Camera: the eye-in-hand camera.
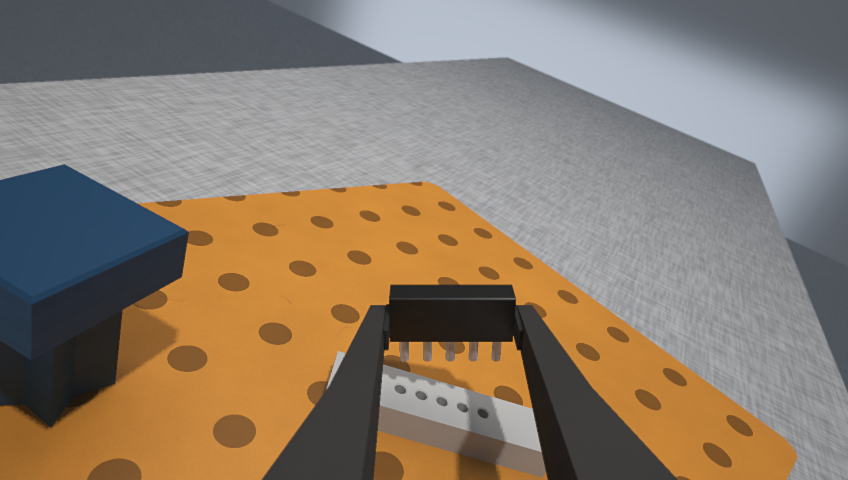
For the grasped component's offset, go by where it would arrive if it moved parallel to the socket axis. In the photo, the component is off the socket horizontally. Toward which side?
The left side

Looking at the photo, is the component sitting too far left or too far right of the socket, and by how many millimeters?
Too far left, 4 mm

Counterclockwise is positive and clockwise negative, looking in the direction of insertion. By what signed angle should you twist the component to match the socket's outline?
-2.8°

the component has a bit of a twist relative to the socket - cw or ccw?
ccw

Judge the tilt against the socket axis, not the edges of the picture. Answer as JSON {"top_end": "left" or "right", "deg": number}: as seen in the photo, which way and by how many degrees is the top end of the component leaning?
{"top_end": "left", "deg": 18.3}

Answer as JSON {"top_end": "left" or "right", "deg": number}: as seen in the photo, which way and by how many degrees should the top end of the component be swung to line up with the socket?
{"top_end": "right", "deg": 18.3}

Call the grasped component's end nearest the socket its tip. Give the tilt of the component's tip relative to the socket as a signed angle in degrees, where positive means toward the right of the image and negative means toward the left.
+18.3°
